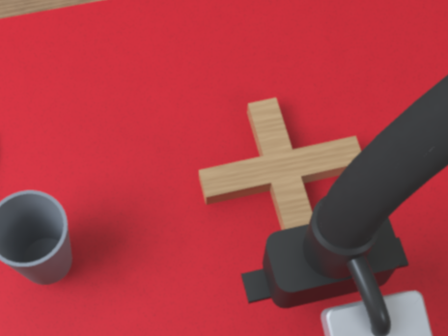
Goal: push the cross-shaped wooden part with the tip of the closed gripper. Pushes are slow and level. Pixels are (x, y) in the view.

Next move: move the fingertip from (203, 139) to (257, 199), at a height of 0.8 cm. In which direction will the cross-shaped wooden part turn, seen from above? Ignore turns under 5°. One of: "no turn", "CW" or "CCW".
CCW
